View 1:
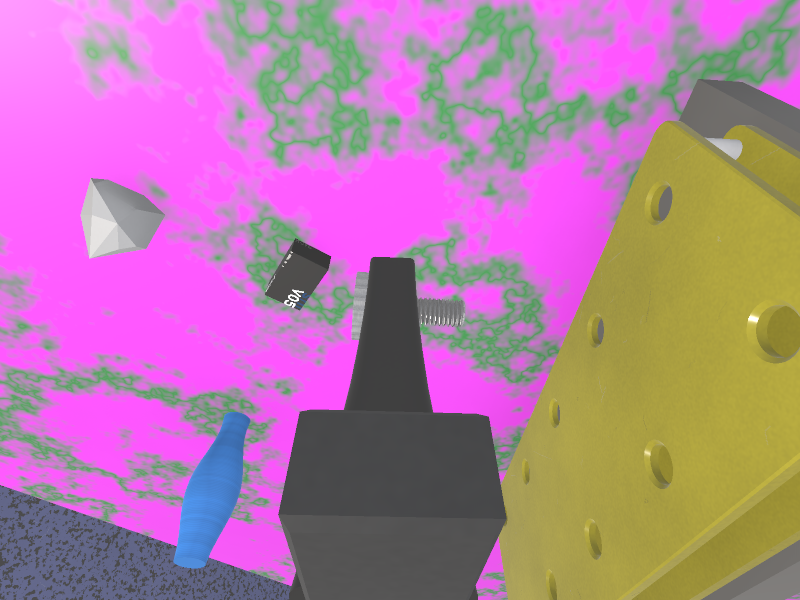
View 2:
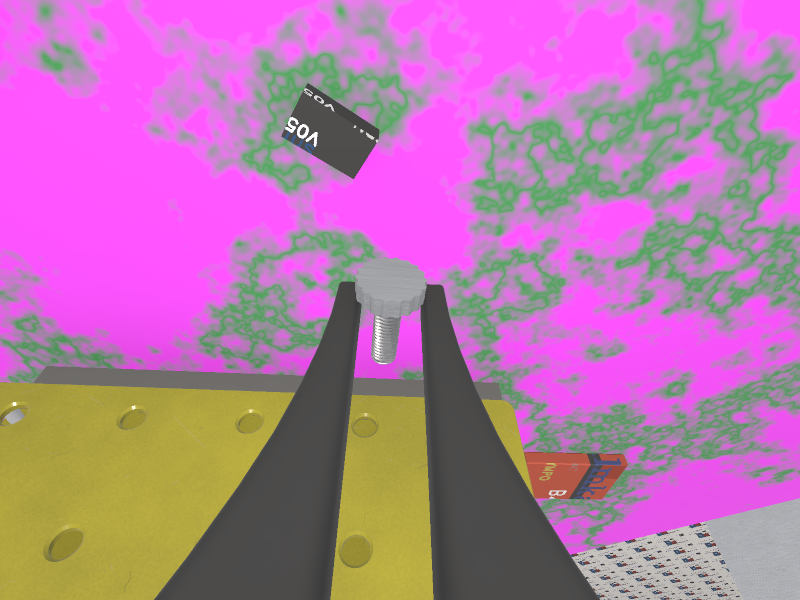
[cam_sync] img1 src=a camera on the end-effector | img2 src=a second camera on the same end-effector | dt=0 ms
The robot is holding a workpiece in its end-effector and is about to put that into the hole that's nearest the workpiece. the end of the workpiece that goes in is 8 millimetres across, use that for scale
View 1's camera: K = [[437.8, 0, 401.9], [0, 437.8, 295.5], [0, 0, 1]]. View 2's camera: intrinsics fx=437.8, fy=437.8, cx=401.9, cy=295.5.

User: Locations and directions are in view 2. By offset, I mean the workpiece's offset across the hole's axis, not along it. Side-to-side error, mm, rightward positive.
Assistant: 5.6 mm

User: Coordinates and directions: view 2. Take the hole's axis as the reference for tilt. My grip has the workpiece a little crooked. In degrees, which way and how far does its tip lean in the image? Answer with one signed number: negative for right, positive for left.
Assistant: 2°

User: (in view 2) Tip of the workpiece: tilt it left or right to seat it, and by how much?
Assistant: Right by 2°

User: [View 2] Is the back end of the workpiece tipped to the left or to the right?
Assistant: right

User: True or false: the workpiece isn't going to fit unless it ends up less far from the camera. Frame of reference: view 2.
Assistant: False

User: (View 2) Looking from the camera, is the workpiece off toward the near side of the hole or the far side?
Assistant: Near side
